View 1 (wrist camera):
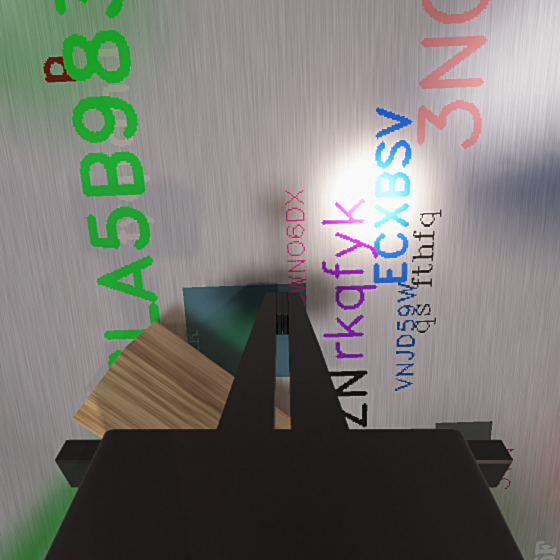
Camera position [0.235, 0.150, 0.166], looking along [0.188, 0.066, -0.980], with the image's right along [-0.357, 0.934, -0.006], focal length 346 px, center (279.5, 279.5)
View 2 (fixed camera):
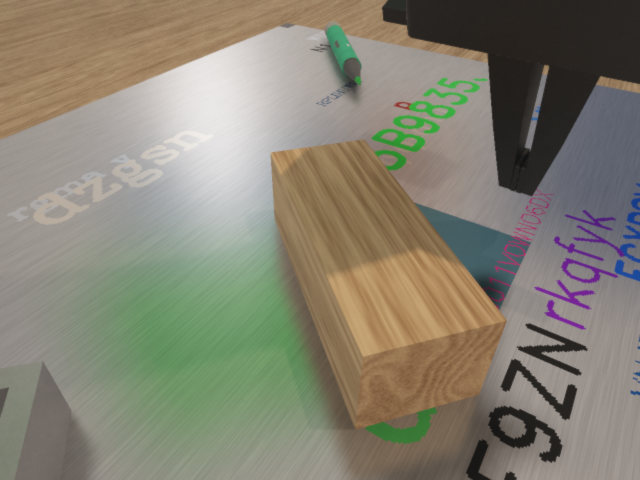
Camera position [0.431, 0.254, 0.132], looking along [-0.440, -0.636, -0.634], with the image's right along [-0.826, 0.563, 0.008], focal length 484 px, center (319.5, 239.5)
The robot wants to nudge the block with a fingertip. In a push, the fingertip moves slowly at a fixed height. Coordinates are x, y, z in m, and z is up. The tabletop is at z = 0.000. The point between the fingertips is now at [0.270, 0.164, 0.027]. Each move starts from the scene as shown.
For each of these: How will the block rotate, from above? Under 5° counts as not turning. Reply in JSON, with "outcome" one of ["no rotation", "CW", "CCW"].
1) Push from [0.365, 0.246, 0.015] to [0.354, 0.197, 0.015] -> {"outcome": "no rotation"}
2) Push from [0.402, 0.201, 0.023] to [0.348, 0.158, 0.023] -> {"outcome": "CCW"}
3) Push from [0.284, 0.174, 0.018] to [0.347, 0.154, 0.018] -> {"outcome": "no rotation"}
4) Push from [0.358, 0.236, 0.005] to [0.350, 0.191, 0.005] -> {"outcome": "no rotation"}
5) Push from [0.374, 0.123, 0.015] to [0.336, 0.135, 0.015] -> {"outcome": "CW"}
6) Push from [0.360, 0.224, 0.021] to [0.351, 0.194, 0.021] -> {"outcome": "no rotation"}
